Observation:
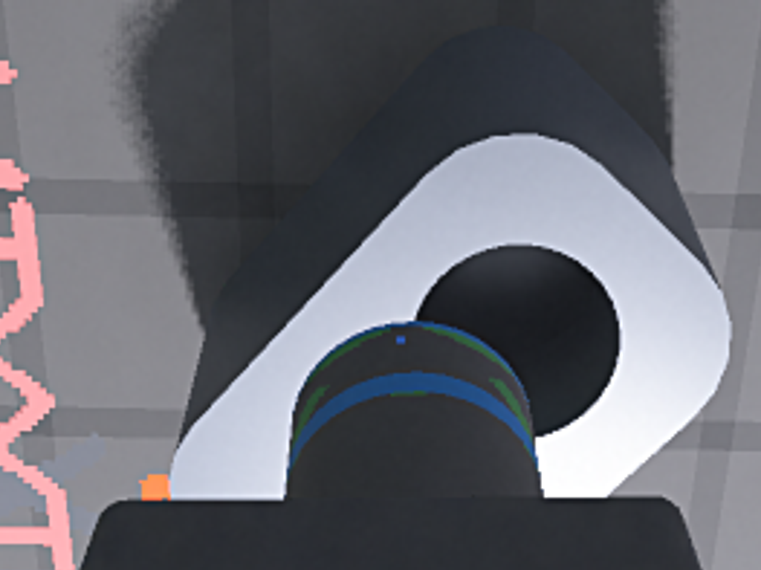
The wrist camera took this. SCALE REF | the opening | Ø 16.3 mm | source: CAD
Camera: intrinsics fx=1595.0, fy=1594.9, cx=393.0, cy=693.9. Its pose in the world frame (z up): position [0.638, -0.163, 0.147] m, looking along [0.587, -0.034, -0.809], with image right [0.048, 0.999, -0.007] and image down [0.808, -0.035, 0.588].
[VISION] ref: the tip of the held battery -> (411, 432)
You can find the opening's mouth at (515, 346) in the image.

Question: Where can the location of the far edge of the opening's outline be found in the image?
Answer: (520, 440)
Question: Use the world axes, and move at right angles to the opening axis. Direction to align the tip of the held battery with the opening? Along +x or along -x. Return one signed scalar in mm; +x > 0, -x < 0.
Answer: 8.2
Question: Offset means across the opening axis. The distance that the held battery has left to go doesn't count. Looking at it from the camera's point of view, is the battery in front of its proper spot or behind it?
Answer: front
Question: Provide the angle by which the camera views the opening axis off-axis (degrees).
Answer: 24 degrees
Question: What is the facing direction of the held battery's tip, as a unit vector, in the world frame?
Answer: [0.00, -0.01, -1.00]
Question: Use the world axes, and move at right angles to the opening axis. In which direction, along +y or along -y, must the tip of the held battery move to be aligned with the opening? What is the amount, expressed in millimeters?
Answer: +y, 7.8 mm
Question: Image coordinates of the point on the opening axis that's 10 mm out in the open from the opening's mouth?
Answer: (522, 403)
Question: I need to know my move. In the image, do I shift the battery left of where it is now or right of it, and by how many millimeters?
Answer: Right of it, 7.4 mm
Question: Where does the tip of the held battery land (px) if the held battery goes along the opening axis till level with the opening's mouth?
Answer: (410, 248)
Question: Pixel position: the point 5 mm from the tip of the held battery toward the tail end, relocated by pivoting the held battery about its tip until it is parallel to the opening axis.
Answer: (411, 472)
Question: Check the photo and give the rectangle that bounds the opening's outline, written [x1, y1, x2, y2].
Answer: [410, 244, 620, 440]
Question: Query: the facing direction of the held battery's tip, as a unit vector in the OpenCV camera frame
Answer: [-0.01, -0.59, 0.81]
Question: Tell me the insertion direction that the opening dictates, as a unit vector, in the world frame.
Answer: [0.00, 0.00, -1.00]
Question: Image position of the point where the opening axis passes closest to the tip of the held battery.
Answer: (541, 545)
